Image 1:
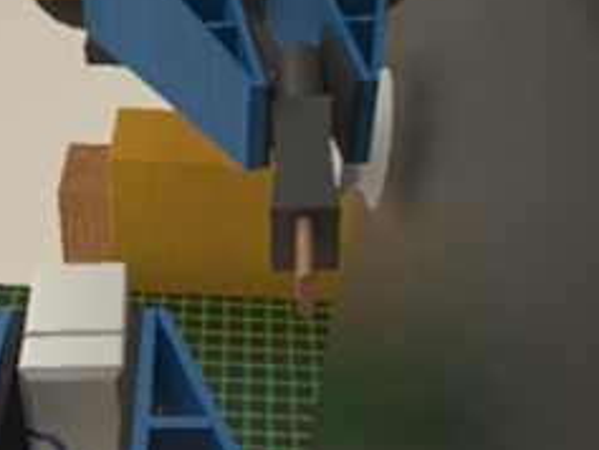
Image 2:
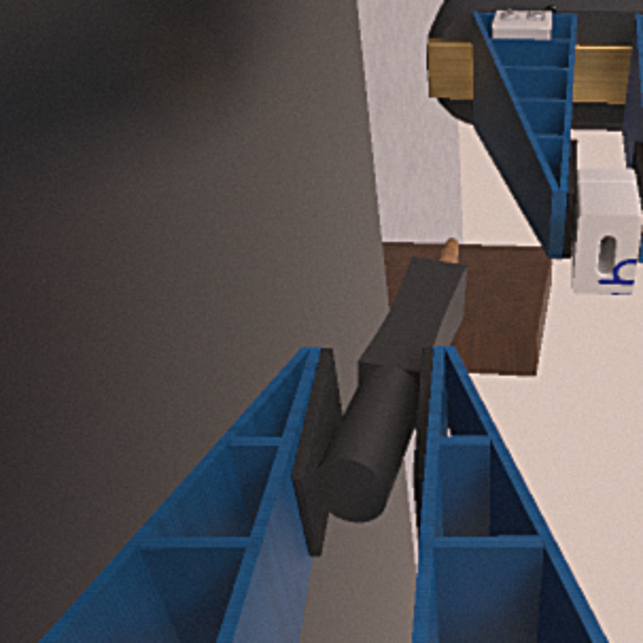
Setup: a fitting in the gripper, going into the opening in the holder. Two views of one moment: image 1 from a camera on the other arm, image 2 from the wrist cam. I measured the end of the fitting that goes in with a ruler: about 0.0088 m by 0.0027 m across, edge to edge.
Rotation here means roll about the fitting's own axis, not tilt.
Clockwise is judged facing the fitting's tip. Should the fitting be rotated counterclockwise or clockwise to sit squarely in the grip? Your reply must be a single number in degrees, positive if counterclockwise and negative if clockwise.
-5
